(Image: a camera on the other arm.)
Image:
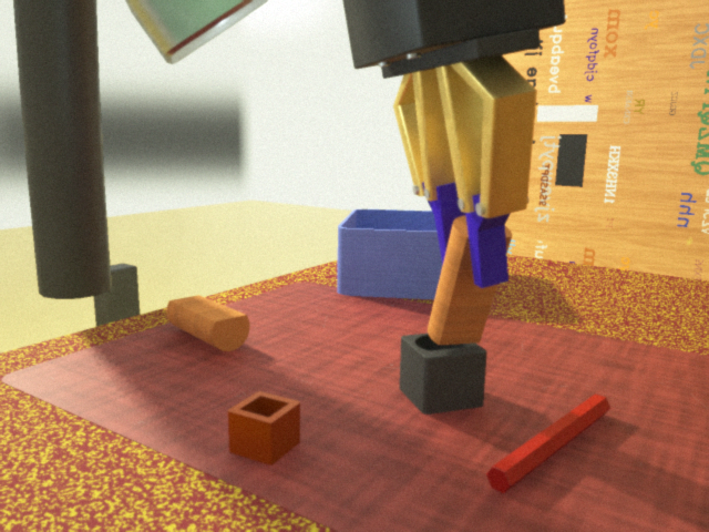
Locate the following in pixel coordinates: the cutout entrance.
(442, 343)
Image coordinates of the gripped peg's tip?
(453, 334)
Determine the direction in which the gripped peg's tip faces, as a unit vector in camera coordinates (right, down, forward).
[-0.13, 0.85, 0.51]
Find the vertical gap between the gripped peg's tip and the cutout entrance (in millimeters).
5.2
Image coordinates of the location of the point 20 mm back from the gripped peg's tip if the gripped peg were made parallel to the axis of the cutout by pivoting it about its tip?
(456, 291)
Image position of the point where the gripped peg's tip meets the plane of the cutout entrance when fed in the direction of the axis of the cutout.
(453, 345)
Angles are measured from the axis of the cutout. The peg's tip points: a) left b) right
a
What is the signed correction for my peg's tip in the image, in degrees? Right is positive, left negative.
10°
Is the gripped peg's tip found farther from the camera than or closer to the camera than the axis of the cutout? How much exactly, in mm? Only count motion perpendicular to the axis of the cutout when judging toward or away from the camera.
1.6 mm closer
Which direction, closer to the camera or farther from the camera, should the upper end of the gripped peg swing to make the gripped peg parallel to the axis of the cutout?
Farther
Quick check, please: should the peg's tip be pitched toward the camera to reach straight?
Yes
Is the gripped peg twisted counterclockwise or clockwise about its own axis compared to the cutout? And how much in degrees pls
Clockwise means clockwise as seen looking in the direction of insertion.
3 degrees clockwise
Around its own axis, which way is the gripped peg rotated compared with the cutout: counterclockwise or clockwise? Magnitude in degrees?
3 degrees clockwise
